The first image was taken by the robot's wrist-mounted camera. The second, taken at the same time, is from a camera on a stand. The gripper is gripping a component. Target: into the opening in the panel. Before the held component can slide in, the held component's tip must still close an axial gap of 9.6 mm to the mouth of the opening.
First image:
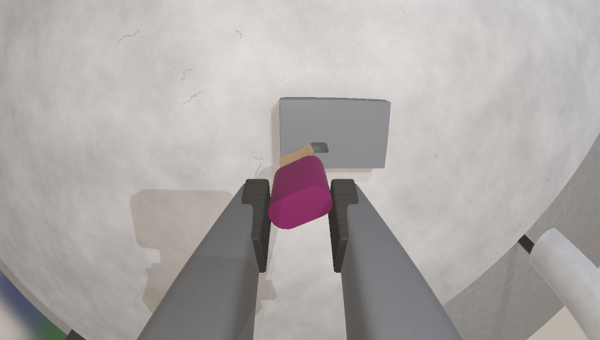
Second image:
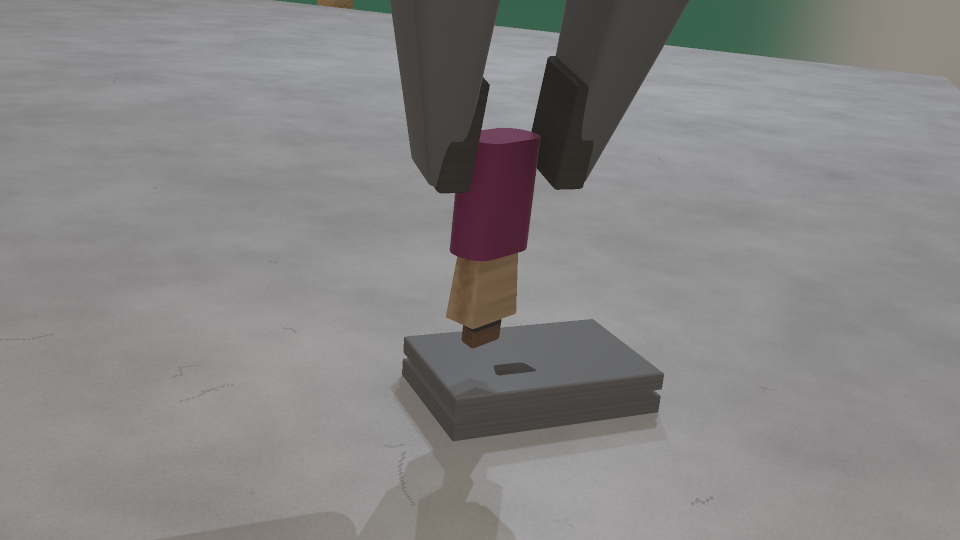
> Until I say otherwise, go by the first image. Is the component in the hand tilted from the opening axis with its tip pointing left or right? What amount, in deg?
1° left

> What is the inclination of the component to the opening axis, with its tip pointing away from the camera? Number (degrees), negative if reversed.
-1

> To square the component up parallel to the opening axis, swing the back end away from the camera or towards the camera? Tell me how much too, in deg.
1° towards

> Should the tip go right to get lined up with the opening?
Yes

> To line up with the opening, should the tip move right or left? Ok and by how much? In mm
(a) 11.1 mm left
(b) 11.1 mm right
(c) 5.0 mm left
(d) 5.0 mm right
b

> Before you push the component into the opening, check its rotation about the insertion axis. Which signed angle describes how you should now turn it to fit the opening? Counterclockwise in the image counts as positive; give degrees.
-26°

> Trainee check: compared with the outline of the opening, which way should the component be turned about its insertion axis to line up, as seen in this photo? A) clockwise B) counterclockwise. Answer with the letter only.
A
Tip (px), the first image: (298, 154)
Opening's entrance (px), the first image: (318, 147)
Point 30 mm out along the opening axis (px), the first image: (322, 167)
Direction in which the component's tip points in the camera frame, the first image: [-0.02, -0.39, 0.92]
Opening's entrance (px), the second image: (512, 368)
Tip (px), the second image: (478, 340)
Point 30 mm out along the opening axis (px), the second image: (523, 263)
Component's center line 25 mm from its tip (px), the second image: (488, 249)
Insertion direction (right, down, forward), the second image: [-0.08, 0.94, 0.33]
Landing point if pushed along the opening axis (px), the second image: (475, 373)
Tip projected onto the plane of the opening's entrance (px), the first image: (298, 148)

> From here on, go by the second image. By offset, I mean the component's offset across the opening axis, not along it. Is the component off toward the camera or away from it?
toward

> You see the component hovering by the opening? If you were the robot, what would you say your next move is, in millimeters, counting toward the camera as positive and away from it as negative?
-5.5 mm
